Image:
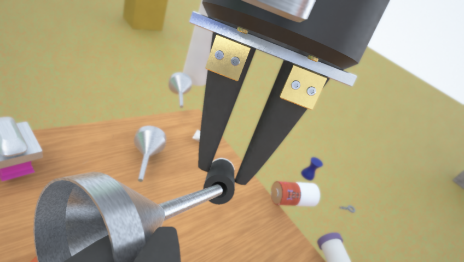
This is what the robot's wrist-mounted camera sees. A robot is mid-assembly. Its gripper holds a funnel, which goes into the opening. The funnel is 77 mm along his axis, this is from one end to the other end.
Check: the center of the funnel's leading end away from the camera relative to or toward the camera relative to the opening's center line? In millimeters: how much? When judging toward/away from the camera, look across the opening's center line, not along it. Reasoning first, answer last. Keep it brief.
Tip at [217, 190], opening at [218, 189]
Gap along the axis ≈ 3.7 mm
Pushed straight in, it lands at [218, 187]
Its miss has a component of 2.2 px toward the camera
Scale that way ≈ 1.78 px/mm
Offset = 2.2 / 1.78 = 1.2 mm
Answer: toward, 1.2 mm
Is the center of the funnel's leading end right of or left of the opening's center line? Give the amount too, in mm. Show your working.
Tip at [217, 190], opening at [218, 189]
Gap along the axis ≈ 3.7 mm
Pushed straight in, it lands at [218, 187]
Its miss has a component of 0.9 px left
Scale that way ≈ 1.87 px/mm
Offset = 0.9 / 1.87 = 0.5 mm
Answer: left, 0.5 mm
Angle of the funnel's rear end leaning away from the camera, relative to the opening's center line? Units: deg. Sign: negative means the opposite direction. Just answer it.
-1
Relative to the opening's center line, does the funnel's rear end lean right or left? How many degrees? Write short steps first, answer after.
Tip at [217, 190]
50 mm back along its center line: [142, 219]
If it were straight, that would be at [210, 242]
The difference has a component of 72.4 px left
At about 2.77 px/mm, that's 72.4 / 2.77 = 26.1 mm
Its rear end leans asin(26.1 / 50) = 31° that way, so its tip points right
Answer: left, 31°
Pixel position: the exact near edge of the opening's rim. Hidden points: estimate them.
[220, 181]
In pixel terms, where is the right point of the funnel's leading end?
[222, 191]
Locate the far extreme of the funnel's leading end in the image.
[217, 195]
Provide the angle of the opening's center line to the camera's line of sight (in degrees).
21°
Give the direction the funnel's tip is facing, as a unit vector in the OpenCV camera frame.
[0.52, -0.05, 0.85]
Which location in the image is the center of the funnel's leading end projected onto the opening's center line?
[218, 192]
